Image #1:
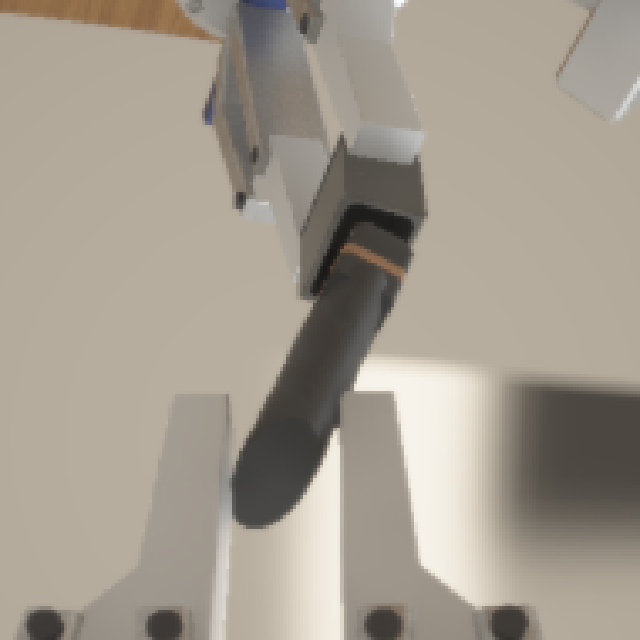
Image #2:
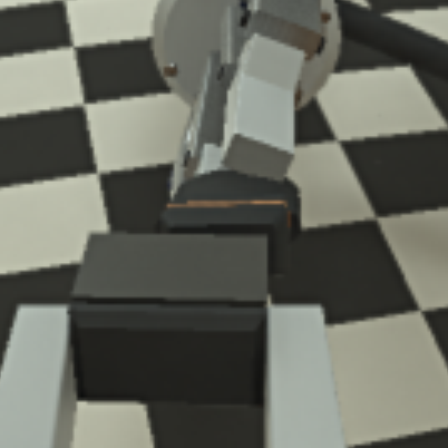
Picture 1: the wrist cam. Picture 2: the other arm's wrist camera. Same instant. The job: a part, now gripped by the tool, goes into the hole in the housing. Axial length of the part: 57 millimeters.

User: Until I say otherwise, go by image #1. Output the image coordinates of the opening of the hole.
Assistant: [360, 259]

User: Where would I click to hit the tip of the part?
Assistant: [367, 269]

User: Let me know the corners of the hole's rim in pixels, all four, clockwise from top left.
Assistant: [348, 200], [418, 220], [371, 313], [306, 296]

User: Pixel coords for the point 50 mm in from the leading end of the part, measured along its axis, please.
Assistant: [286, 445]

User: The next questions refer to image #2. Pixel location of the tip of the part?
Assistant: [222, 250]

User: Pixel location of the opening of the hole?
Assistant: [178, 277]

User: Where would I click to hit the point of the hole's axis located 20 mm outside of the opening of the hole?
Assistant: [186, 217]

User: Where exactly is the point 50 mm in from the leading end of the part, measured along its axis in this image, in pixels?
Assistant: [236, 196]

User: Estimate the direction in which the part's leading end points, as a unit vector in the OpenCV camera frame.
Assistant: [-0.06, 0.31, -0.95]

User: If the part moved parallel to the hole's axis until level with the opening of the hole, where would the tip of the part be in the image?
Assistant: [219, 286]

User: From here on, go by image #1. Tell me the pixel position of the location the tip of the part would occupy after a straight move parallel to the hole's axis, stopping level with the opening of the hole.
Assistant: [365, 232]

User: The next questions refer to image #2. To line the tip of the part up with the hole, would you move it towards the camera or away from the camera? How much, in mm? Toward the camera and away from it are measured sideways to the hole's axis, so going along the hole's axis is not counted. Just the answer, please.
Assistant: towards, 0.9 mm

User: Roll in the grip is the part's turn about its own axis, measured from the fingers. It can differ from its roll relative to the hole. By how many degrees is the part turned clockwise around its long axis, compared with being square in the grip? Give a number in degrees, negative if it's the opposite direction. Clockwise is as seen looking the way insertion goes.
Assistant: 24.5

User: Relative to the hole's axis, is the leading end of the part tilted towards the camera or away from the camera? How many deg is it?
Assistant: towards, 17.0°

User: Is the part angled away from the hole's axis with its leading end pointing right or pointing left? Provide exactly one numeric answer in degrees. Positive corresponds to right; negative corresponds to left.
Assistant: -3.3

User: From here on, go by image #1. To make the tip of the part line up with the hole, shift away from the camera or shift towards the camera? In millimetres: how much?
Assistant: away, 6.8 mm

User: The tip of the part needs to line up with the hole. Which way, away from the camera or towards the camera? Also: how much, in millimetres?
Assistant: away, 6.8 mm
